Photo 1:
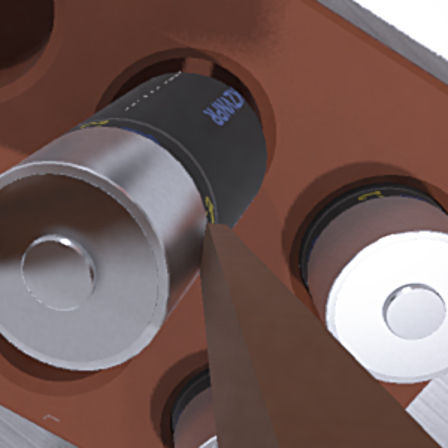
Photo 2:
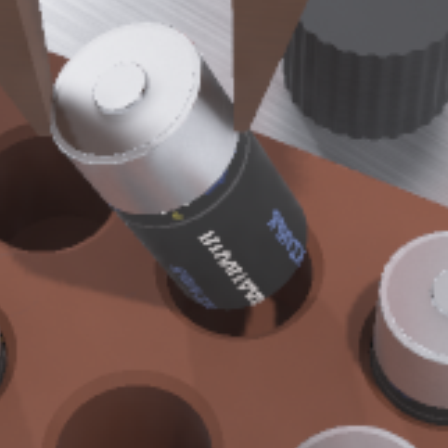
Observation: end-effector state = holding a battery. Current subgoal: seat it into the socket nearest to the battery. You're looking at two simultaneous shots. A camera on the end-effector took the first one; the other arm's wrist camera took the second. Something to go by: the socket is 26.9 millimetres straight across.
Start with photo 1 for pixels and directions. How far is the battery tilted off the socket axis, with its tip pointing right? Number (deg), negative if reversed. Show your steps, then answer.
Tip at (185, 152)
50 mm back along its center line: (60, 270)
If it were straight, that would be at (215, 283)
The difference has a component of 149.4 px left
At about 8.89 px/mm, that's 149.4 / 8.89 = 16.8 mm
Its tail end leans asin(16.8 / 50) = 20° that way, so its tip points right
=> 20
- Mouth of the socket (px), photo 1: (182, 140)
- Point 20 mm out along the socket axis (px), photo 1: (190, 177)
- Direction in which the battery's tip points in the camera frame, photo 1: [0.42, -0.35, 0.84]
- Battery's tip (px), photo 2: (239, 245)
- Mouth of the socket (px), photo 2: (239, 266)
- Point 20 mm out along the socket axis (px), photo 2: (238, 205)
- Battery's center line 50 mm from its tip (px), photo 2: (122, 90)
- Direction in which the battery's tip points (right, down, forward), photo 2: [0.33, 0.49, 0.80]
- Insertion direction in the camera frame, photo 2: [-0.01, 0.56, 0.83]
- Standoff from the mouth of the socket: 7.3 mm
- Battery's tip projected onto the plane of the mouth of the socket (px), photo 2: (240, 266)
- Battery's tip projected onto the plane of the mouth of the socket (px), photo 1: (182, 140)
